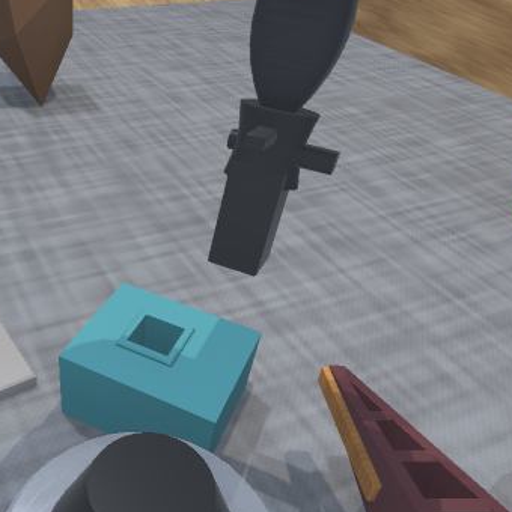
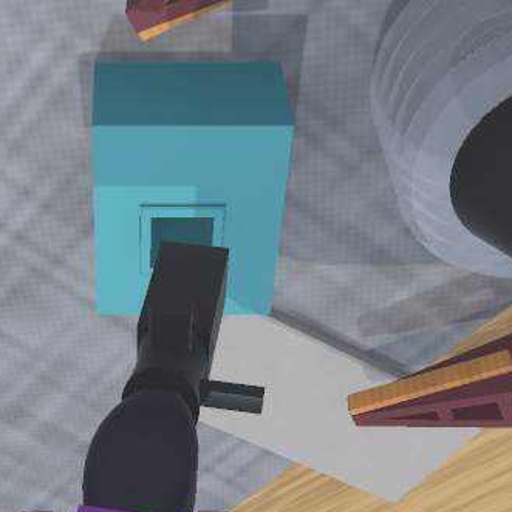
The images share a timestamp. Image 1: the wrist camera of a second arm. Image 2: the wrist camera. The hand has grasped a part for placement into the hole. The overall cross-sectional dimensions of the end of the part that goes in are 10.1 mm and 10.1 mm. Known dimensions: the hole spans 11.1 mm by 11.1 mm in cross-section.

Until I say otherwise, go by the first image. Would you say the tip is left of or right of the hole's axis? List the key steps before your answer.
Tip at (238, 260), hole at (156, 334)
Gap along the axis ≈ 28.8 mm
Pushed straight in, it lands at (216, 358)
Its miss has a component of 62.8 px right
Scale that way ≈ 4.1 px/mm
Offset = 62.8 / 4.1 = 15.3 mm
=> right
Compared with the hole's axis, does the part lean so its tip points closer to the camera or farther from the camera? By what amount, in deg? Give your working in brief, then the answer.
If it were straight, the part would be seen about 56° from end-on
It's seen about 67° from end-on
Its back end leans 67 - 56 = 11° farther from the camera, so its tip points closer to the camera
=> 11° closer
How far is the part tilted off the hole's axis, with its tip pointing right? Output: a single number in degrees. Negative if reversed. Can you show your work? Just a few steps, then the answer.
Tip at (238, 260)
30 mm back along its center line: (279, 106)
If it were straight, that would be at (271, 114)
The difference has a component of 9.2 px right
At about 5.95 px/mm, that's 9.2 / 5.95 = 1.5 mm
Its back end leans asin(1.5 / 30) = 3° that way, so its tip points left
=> -3
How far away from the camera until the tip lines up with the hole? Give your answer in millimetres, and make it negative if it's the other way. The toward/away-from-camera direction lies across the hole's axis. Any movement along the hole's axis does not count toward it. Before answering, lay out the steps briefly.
The first image: tip at (238, 260), hole at (156, 334)
The second image: tip at (194, 270), hole at (181, 243)
Let g be the gap along the axis, d the offset away from the first image's camera, and s the offset to the right in the first image
s ≈ 15.3 mm
In the first image it looks 16.9 mm out along the axis: 0.73 g + 0.68 d - 0.05 s = 16.9
In the second image it looks 1.7 mm across the axis (right is positive): -0.98 d - 0.2 s = 1.7
Solving: g = 28.7 mm, d = -4.9 mm
=> 4.9
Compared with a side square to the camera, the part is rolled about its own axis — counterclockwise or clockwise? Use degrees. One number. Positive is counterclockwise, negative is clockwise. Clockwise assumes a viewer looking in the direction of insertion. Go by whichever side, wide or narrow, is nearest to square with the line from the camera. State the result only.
-11
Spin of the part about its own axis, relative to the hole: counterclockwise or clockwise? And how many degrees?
0°
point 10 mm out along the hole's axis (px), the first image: (159, 304)
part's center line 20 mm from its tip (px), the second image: (172, 357)
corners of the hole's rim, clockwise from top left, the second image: (151, 217), (214, 217), (210, 268), (150, 268)
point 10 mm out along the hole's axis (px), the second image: (183, 277)
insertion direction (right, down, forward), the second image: [0.00, -0.73, 0.69]
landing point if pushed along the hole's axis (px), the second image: (186, 165)
